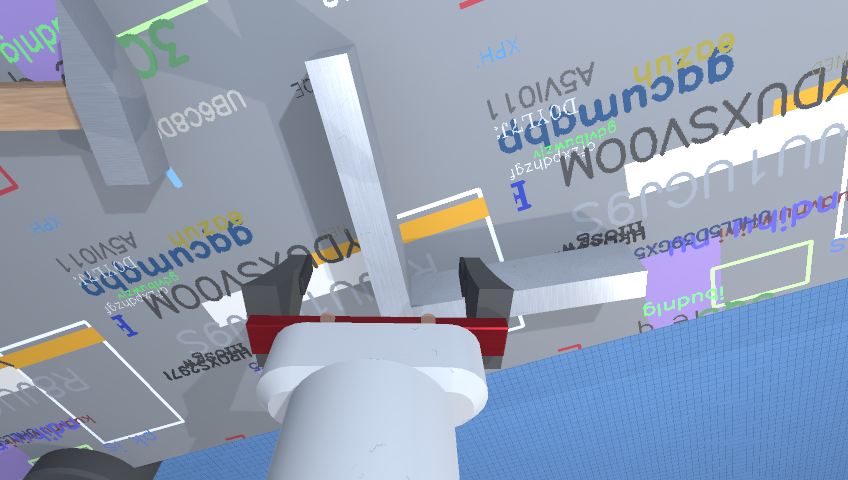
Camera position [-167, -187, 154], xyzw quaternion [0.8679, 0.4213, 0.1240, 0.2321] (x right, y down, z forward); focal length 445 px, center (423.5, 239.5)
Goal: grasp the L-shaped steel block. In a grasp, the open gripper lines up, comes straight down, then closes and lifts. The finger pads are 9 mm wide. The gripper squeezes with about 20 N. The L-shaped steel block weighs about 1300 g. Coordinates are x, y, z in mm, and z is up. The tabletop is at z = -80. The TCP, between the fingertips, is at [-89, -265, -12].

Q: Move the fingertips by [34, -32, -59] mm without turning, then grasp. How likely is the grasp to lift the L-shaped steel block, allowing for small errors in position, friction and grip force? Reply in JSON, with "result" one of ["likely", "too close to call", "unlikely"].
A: {"result": "unlikely"}

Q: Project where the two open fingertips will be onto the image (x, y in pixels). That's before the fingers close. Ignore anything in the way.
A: [334, 273] and [441, 274]

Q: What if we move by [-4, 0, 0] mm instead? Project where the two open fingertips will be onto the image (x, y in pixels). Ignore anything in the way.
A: [306, 256] and [454, 259]

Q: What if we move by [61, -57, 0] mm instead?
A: [317, 392] and [438, 393]

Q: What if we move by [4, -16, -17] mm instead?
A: [300, 265] and [433, 268]

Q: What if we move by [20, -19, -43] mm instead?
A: [329, 261] and [445, 263]

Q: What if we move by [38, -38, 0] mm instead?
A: [312, 351] and [441, 352]

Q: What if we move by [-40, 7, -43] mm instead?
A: [282, 152] and [416, 155]

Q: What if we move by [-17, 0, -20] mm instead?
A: [294, 214] and [433, 217]

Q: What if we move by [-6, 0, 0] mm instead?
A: [302, 253] and [451, 255]
